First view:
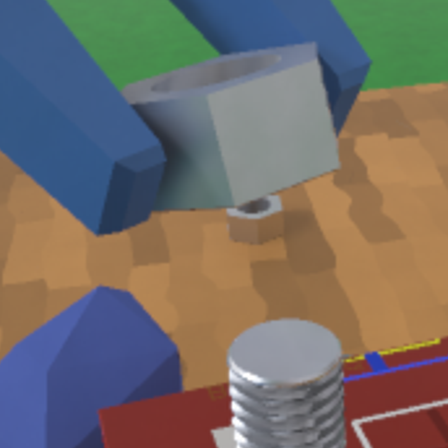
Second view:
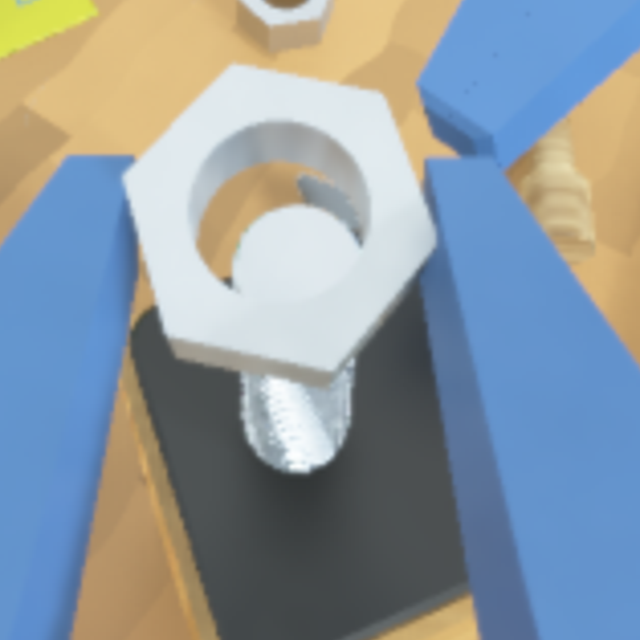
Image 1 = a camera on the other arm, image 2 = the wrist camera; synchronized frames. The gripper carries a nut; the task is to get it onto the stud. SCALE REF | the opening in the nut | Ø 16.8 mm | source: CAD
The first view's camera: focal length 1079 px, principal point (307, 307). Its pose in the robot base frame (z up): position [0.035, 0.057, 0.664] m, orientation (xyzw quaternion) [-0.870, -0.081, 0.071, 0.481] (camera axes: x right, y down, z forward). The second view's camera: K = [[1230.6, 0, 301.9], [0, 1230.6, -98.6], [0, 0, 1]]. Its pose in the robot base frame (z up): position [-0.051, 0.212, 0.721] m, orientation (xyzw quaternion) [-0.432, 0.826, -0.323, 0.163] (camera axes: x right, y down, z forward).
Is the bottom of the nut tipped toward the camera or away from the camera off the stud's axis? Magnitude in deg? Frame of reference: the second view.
14° away
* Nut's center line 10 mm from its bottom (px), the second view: (279, 218)
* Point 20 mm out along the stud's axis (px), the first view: (275, 214)
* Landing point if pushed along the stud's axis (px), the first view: (254, 318)
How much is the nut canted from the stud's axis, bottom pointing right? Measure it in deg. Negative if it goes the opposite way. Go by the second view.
-1
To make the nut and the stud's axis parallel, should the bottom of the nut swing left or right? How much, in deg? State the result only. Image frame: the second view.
1° right
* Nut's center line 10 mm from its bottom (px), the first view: (223, 101)
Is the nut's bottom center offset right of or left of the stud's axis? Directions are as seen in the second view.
Left
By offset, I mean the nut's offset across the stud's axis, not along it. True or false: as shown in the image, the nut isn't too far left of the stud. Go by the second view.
False
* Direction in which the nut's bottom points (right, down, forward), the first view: [0.22, 0.91, 0.36]
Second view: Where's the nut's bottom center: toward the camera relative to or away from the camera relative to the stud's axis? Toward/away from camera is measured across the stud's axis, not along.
Toward
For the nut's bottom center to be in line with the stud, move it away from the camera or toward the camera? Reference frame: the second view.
Away
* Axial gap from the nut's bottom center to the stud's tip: 21.8 mm
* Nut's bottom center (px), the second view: (279, 242)
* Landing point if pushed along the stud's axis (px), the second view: (280, 332)
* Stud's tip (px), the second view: (298, 261)
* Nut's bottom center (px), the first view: (242, 176)
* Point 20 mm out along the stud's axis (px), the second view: (299, 175)
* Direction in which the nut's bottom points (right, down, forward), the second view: [-0.02, 0.47, 0.88]
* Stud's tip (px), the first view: (284, 348)
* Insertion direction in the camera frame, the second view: [-0.01, 0.67, 0.74]
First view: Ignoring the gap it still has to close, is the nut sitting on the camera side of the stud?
No
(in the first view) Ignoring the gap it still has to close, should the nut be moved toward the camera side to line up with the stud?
Yes
